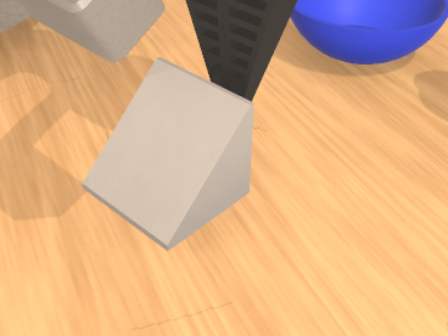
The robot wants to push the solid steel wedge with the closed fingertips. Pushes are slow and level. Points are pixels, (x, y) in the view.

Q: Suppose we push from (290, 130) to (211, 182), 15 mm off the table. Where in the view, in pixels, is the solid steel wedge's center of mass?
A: (176, 154)

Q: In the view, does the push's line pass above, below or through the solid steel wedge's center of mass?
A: Below it

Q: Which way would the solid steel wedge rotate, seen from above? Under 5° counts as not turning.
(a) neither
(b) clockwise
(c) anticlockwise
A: b
